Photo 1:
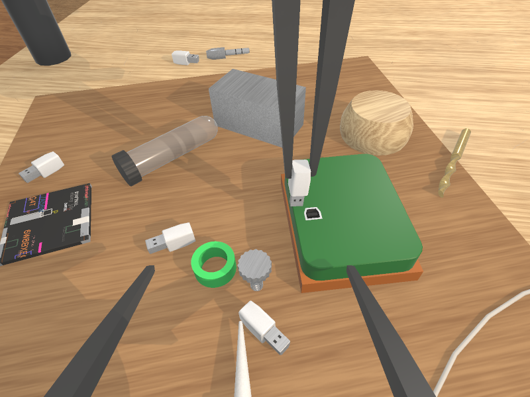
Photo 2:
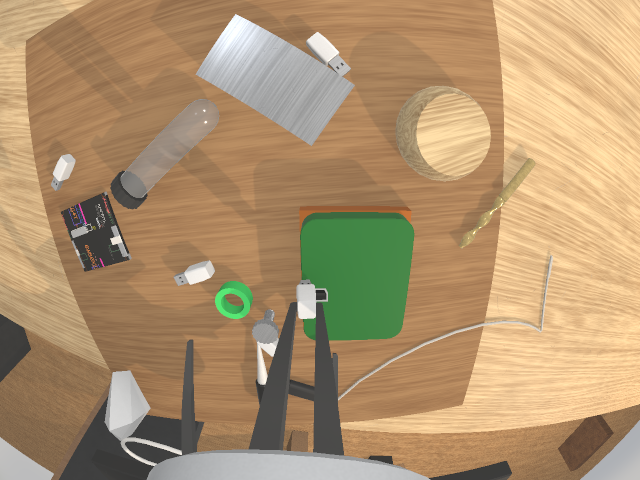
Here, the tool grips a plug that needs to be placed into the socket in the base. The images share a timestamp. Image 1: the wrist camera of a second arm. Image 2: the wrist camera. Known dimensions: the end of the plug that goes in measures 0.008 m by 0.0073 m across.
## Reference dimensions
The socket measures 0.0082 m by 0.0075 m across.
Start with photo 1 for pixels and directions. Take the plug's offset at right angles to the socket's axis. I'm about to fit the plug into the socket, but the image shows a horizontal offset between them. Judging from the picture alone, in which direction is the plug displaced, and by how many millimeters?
Left, 11.3 mm.
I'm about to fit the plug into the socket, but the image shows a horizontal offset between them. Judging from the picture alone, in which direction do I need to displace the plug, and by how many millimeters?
Right, 11.3 mm.
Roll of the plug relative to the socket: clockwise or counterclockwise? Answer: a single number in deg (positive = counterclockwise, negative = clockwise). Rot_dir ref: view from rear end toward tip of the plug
0
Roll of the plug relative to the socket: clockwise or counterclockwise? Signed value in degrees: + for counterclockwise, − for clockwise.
0
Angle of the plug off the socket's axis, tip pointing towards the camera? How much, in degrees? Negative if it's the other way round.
3
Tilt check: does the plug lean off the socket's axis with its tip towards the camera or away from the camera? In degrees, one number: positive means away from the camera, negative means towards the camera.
-3
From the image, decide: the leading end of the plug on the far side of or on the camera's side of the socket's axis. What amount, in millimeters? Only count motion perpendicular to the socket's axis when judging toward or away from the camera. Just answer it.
Far side, 6.3 mm
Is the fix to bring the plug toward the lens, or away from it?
Toward the lens, 6.3 mm.
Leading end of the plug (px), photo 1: [295, 202]
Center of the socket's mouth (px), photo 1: [312, 213]
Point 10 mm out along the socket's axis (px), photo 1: [313, 203]
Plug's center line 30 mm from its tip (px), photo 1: [301, 167]
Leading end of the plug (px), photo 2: [305, 284]
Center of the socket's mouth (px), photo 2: [320, 294]
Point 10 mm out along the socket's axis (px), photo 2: [320, 303]
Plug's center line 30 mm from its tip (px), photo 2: [306, 309]
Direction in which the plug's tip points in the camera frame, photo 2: [-0.07, -0.32, 0.94]
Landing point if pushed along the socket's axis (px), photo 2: [305, 283]
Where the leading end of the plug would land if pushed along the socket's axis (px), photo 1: [295, 204]
